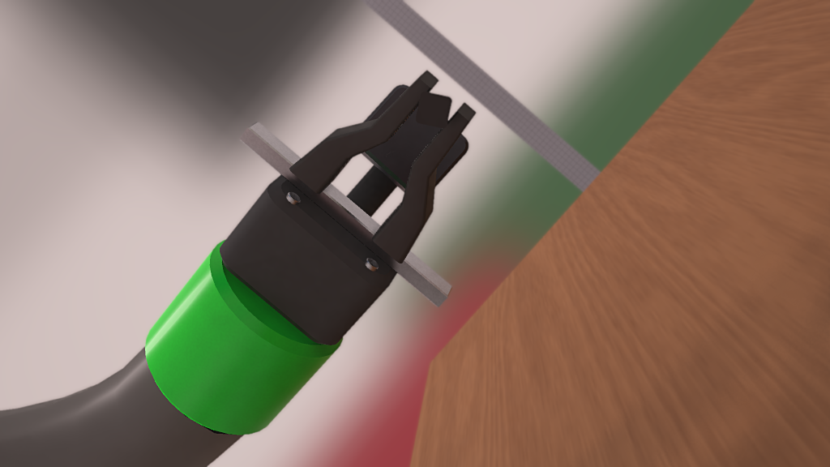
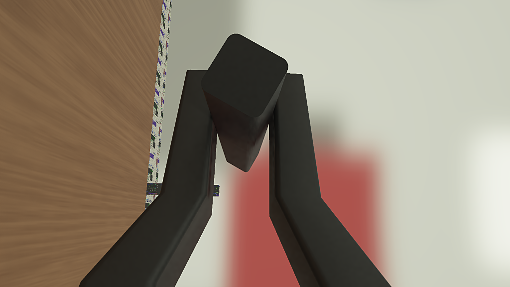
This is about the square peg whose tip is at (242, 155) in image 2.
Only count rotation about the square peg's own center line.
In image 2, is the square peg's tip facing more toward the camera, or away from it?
Away

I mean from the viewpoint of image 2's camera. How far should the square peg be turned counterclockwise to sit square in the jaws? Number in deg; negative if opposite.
+28.3
